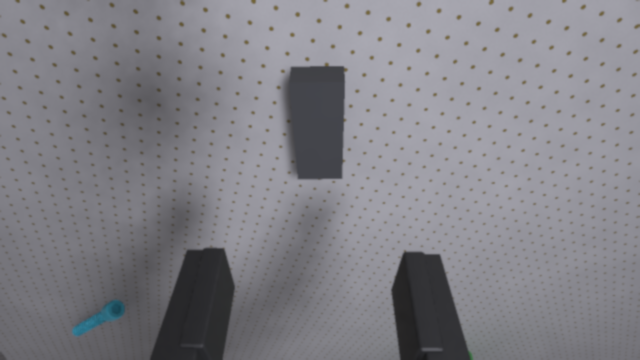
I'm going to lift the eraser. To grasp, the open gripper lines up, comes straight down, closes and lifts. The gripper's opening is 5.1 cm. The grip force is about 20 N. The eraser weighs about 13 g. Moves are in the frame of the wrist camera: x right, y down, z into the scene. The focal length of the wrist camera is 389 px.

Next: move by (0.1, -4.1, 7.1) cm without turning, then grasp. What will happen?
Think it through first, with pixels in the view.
Open fingertips: (265, 151) and (369, 154)
Their height above the table: 0.7 cm
Way in: clear.
The fingers overlap it by 0.5 cm from their tips.
Width at the pads: 2.2 cm
Once gripped, the pads press on it head-on.
Weight: about 13 g
Center of mass: (318, 127), 1.5 cm horizontally from the middle of where it's gripped
The pads can hold that.
Answer: It's held firmly, and lifts cleanly.
